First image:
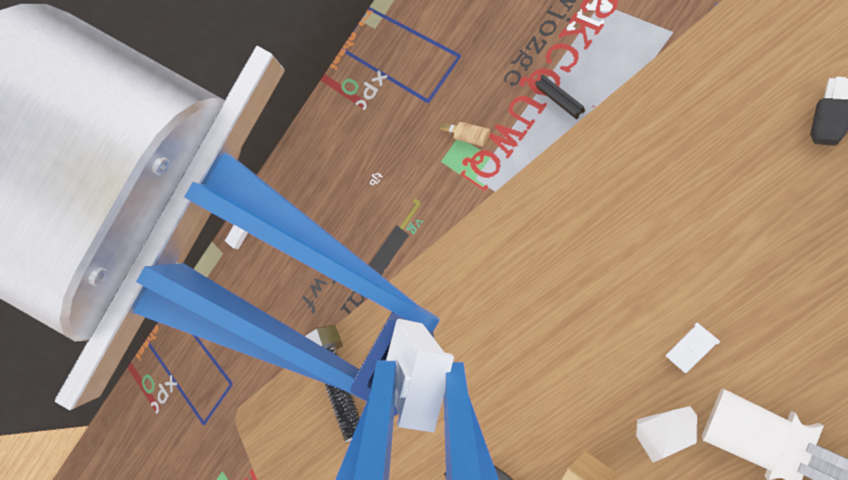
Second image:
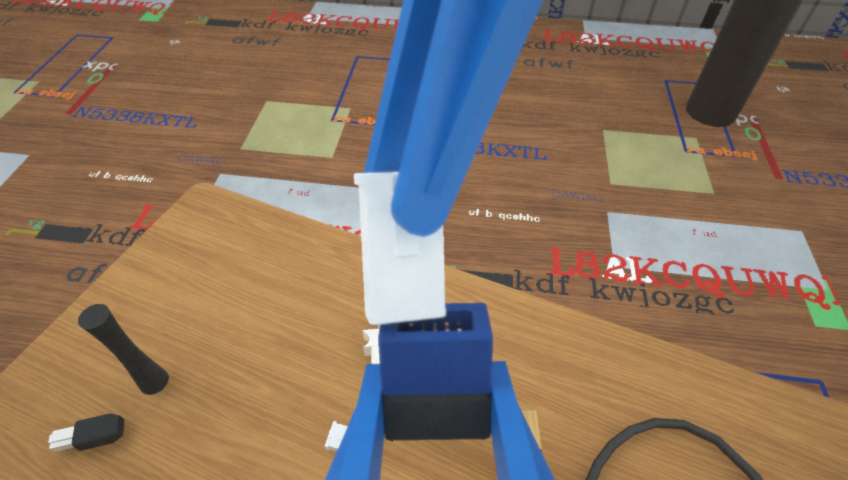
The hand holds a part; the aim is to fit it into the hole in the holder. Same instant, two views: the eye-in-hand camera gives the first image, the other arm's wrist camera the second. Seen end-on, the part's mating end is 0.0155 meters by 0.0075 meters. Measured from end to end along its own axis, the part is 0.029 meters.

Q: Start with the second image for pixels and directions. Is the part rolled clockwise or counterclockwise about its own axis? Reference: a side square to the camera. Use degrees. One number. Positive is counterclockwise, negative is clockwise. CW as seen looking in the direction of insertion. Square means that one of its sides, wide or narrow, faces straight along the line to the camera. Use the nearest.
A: 12
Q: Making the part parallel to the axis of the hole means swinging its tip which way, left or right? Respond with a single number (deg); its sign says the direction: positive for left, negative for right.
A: 0
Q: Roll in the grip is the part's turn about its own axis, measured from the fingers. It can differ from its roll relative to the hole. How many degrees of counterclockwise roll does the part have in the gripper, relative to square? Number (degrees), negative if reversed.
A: -13
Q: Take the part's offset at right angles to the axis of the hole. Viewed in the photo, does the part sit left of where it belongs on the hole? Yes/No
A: Yes
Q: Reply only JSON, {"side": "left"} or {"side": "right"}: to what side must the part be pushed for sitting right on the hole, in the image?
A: {"side": "right"}
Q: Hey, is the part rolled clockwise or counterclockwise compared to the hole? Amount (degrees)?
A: 15 degrees counterclockwise
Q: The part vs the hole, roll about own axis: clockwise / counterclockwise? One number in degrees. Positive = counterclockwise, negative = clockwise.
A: 15
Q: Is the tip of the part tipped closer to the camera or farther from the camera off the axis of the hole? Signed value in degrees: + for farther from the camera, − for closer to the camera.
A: -13
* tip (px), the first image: [403, 348]
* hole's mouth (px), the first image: [392, 367]
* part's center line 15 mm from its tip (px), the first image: [413, 368]
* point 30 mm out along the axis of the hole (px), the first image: [384, 402]
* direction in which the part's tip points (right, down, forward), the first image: [-0.21, -0.09, 0.97]
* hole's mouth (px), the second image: [434, 320]
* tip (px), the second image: [405, 316]
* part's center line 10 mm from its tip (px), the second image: [403, 268]
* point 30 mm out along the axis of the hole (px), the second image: [431, 180]
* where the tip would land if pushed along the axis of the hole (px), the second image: [405, 321]
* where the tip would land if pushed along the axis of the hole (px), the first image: [403, 347]
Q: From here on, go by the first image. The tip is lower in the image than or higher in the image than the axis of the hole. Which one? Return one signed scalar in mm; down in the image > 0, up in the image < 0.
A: -5.4
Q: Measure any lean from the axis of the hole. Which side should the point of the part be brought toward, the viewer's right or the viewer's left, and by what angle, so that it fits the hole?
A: The viewer's right, 12°
